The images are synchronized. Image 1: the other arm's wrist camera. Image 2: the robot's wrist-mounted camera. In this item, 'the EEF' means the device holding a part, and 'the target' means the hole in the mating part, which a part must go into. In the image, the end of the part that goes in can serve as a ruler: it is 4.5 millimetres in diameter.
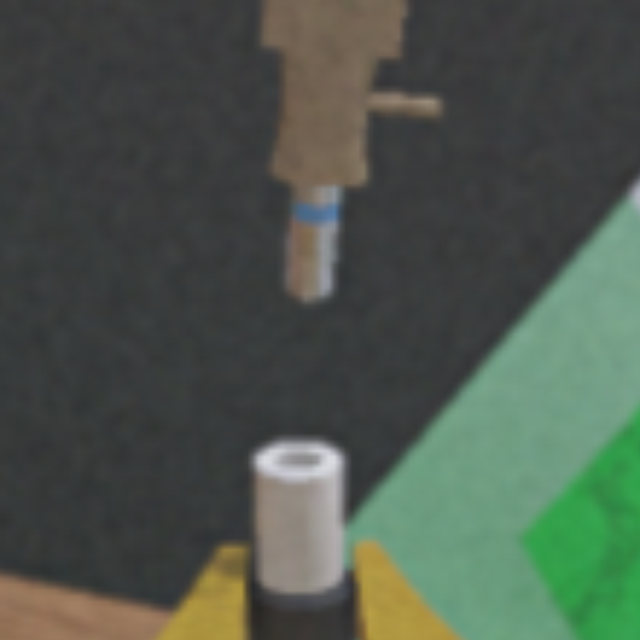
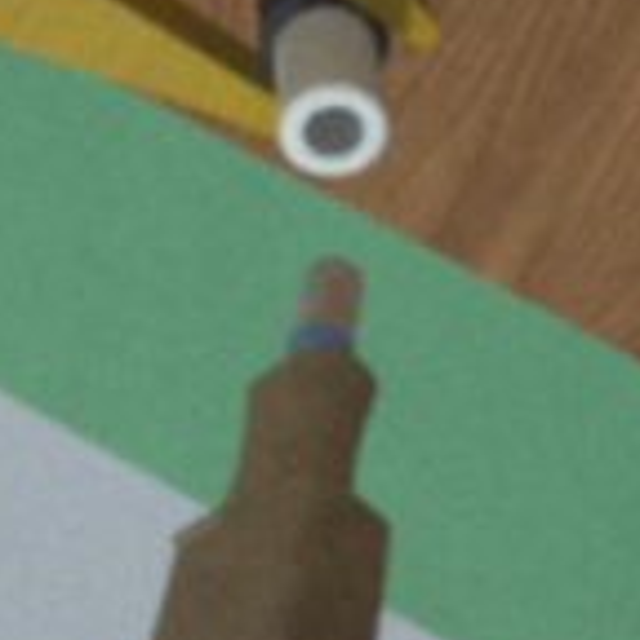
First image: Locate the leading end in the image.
(307, 289)
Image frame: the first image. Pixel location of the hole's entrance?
(297, 458)
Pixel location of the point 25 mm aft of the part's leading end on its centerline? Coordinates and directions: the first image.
(330, 45)
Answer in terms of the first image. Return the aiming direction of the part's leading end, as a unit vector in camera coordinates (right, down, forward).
[-0.11, 0.82, 0.56]
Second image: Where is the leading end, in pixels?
(334, 280)
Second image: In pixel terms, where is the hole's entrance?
(334, 133)
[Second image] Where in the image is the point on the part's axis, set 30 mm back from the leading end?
(267, 605)
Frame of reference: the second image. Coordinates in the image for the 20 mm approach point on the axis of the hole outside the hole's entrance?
(351, 287)
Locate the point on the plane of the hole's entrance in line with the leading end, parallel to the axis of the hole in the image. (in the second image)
(320, 141)
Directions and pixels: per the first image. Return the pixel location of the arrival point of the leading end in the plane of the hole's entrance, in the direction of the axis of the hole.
(310, 459)
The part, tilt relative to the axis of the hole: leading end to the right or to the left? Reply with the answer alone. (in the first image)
left
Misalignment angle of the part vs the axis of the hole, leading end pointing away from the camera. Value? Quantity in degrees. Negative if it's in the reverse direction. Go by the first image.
9
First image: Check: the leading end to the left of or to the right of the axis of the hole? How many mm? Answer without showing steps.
right, 1 mm
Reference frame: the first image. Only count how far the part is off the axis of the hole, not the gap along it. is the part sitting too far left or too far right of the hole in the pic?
too far right
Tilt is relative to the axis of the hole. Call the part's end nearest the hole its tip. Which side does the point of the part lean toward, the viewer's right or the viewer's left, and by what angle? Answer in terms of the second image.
The viewer's right, 10°
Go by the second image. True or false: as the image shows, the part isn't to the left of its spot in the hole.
False
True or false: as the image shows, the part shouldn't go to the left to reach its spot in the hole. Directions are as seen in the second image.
True
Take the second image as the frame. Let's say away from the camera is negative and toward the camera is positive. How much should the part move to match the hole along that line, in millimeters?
+1 mm
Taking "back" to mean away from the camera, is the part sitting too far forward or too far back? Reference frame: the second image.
too far back
